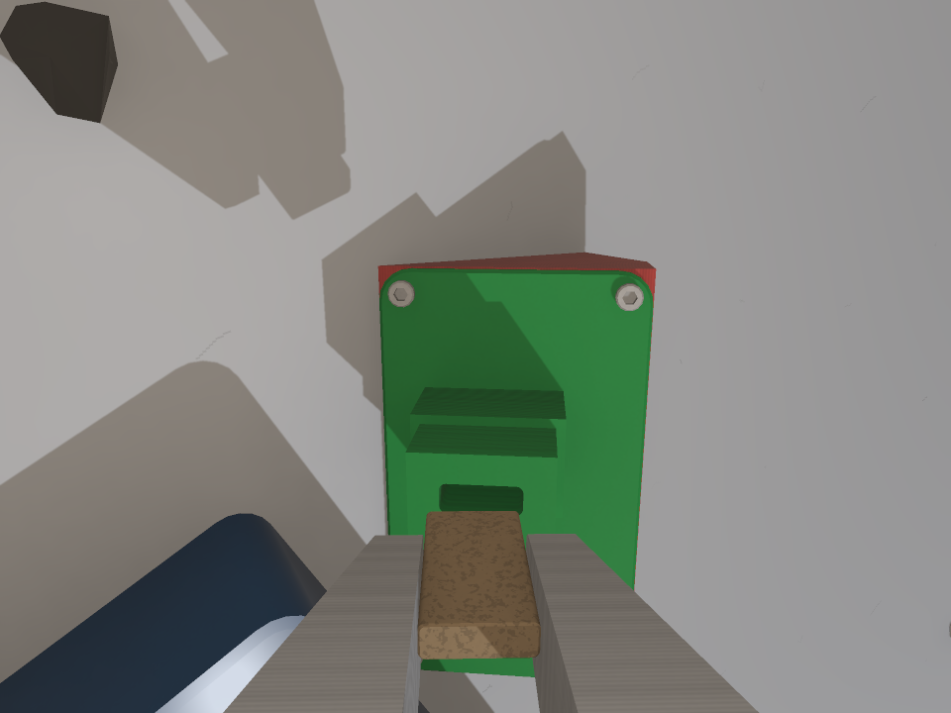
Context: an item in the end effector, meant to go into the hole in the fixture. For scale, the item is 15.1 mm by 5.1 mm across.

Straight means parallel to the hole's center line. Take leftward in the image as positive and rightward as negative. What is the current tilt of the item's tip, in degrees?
7°
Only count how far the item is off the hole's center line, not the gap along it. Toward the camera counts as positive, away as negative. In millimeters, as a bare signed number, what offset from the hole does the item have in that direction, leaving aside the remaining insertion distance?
3.8
